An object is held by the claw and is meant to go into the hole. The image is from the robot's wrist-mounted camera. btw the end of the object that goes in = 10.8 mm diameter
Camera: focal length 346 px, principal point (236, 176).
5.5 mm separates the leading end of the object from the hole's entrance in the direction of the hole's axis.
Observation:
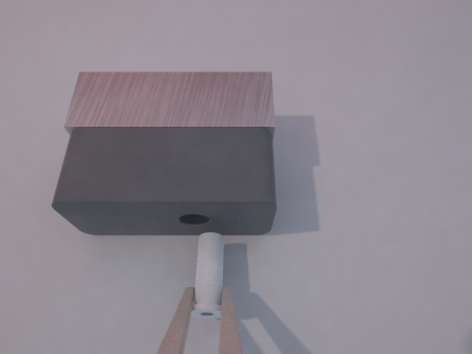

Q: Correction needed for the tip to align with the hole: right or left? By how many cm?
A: 0.76 cm left

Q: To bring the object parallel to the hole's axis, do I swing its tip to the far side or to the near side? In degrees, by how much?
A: 7° to the near side

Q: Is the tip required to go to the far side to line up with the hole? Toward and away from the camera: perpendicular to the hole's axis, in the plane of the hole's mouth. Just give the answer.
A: no

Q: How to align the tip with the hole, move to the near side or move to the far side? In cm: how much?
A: 0.61 cm to the near side
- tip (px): (211, 237)
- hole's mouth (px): (194, 220)
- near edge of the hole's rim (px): (194, 214)
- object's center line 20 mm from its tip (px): (208, 283)
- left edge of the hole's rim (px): (179, 219)
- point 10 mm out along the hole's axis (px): (193, 243)
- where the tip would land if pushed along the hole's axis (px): (211, 225)
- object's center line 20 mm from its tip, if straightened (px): (209, 285)
